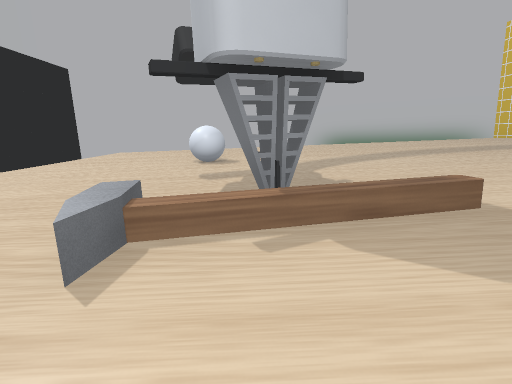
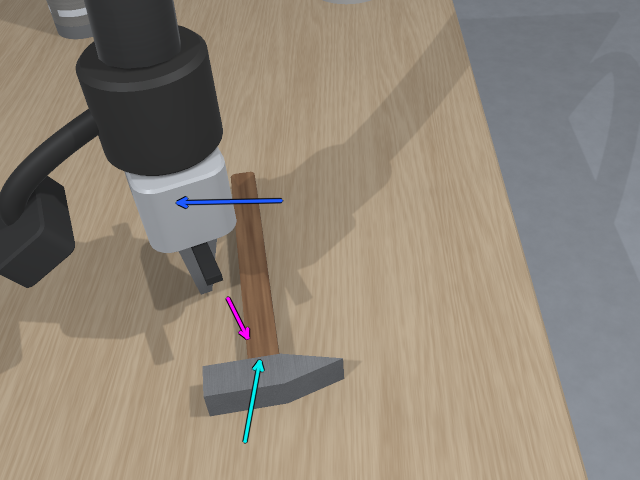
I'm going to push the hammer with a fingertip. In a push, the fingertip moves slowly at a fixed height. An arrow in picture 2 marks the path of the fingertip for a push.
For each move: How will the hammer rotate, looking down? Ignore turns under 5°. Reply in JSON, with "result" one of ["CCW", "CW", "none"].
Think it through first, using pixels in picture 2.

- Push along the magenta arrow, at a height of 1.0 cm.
Center of mass: [260, 364]
Path: [228, 298] to [247, 337]
The line of the push goes through the center of mass.
The fingertip meets that side 74° from head-on, so it slides along it, and the force ends up left of the center of mass.
That turns it clockwise.
Answer: {"result": "CW"}
